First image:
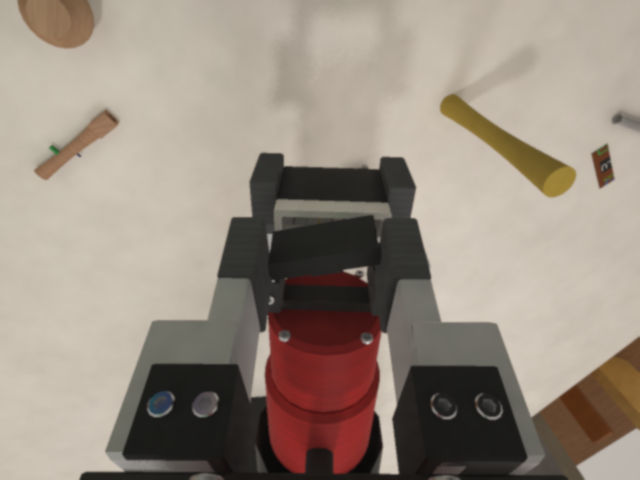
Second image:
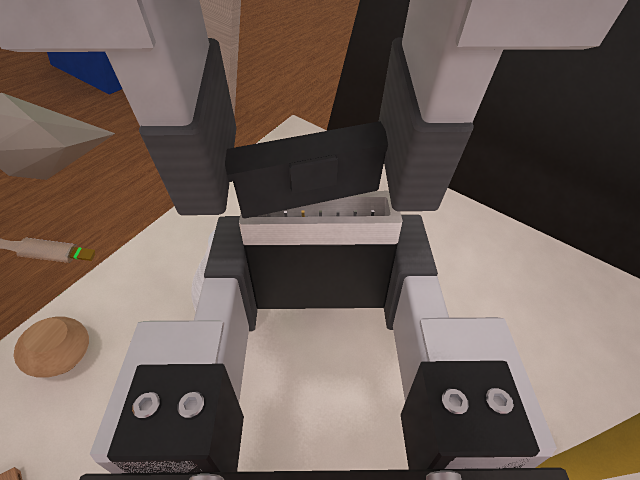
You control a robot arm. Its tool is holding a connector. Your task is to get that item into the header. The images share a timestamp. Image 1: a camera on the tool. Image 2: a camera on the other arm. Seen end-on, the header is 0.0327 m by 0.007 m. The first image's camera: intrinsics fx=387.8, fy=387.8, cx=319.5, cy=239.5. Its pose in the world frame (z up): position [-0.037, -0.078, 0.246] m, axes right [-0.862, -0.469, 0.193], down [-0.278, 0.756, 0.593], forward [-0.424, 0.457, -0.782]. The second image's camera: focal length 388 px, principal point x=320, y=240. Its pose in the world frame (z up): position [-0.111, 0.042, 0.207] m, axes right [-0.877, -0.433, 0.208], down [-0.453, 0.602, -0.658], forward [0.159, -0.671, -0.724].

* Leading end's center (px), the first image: x=324, y=230
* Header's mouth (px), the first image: x=332, y=227
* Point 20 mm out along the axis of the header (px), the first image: x=332, y=265
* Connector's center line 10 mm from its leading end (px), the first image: x=323, y=253
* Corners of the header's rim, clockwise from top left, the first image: x=281, y=216, x=383, y=219, x=380, y=237, x=282, y=234
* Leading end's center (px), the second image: x=309, y=194
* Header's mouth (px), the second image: x=320, y=206
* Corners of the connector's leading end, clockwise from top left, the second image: x=238, y=197, x=369, y=171, x=379, y=191, x=242, y=219
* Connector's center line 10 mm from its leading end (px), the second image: x=308, y=163
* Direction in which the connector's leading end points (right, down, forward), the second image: [-0.01, 0.56, 0.83]
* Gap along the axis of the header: 3.1 mm
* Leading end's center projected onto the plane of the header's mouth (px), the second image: x=309, y=204
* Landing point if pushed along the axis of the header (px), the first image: x=324, y=224
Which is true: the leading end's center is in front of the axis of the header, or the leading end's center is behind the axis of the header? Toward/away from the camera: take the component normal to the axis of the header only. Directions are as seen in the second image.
Behind
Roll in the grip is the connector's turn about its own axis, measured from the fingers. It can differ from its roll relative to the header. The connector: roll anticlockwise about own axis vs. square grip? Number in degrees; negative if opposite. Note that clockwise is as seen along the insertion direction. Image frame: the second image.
14
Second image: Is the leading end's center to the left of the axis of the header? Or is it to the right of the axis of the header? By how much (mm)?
2.6 mm left
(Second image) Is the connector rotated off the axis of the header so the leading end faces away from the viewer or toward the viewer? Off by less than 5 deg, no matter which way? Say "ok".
Away
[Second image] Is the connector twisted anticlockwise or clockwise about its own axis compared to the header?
Anticlockwise
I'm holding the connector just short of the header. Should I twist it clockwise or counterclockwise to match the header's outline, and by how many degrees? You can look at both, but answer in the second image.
Clockwise, 15 degrees.
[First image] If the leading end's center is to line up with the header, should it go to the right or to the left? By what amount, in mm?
2.6 mm right
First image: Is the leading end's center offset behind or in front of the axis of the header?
In front
